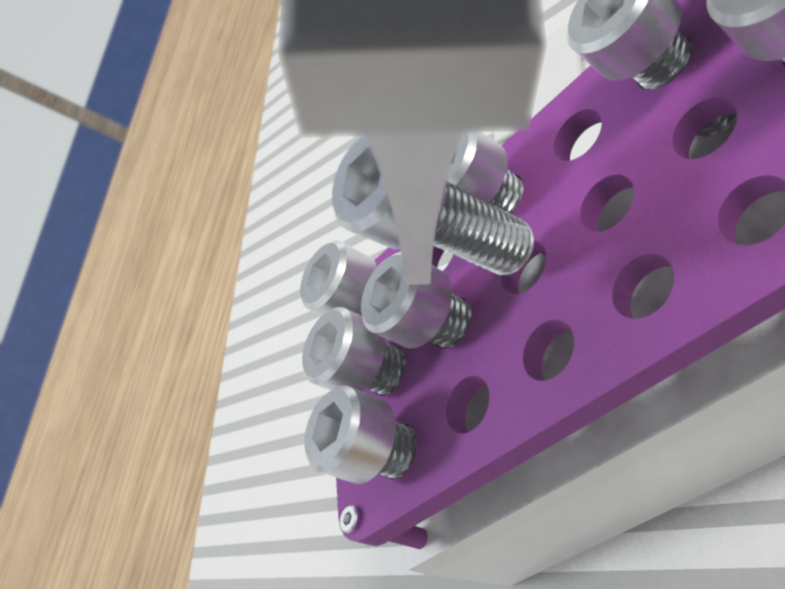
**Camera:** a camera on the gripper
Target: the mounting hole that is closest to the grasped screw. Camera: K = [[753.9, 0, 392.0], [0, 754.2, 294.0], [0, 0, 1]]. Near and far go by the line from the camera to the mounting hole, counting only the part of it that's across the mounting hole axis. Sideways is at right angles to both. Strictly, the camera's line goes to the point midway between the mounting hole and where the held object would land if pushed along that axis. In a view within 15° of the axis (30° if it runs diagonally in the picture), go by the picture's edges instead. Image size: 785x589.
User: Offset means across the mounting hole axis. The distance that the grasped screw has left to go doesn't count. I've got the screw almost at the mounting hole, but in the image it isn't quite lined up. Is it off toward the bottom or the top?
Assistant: top
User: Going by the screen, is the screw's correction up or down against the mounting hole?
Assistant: The correction is down on the screen.
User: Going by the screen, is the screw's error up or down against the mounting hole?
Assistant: The error is up on the screen.
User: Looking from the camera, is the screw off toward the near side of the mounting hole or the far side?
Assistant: Near side
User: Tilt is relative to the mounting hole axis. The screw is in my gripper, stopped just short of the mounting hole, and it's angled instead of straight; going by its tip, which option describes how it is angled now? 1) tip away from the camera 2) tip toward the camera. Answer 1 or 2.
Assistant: 1
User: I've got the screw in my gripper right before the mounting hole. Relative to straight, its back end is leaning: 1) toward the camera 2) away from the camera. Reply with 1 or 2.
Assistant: 1
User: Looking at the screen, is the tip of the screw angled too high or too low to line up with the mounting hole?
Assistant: Too high
